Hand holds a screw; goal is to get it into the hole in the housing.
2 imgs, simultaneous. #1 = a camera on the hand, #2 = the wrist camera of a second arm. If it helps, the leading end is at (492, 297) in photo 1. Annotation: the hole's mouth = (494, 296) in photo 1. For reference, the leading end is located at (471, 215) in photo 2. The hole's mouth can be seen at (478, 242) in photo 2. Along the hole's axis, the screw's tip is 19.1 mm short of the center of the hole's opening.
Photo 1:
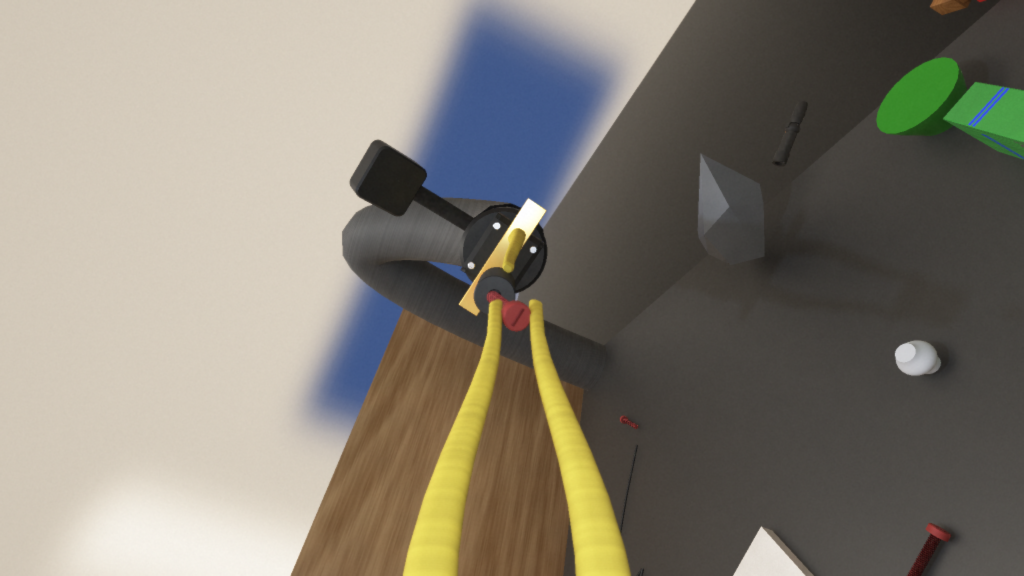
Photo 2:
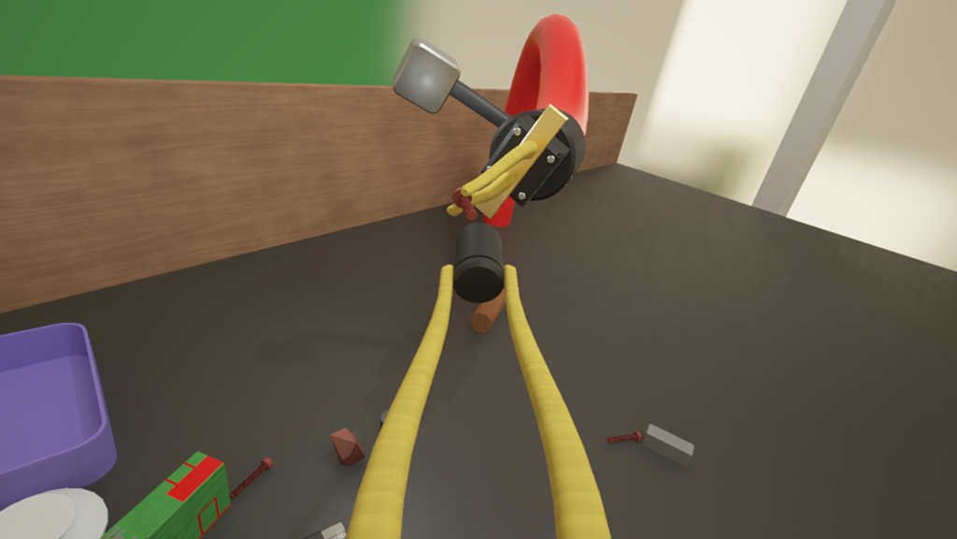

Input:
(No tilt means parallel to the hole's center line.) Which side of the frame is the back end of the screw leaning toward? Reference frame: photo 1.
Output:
Right
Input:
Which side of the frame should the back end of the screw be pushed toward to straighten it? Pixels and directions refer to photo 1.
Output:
Left
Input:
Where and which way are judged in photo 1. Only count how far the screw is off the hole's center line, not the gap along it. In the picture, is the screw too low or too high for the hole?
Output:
It's too high in the picture.
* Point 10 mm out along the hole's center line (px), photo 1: (493, 301)
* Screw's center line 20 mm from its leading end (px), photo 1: (505, 307)
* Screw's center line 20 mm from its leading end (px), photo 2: (465, 204)
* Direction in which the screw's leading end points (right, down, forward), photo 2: [0.15, 0.37, -0.92]
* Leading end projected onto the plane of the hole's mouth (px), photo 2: (471, 238)
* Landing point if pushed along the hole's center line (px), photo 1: (494, 288)
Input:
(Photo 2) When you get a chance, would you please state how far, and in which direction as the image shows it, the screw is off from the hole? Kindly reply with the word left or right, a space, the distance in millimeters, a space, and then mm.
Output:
left 3 mm
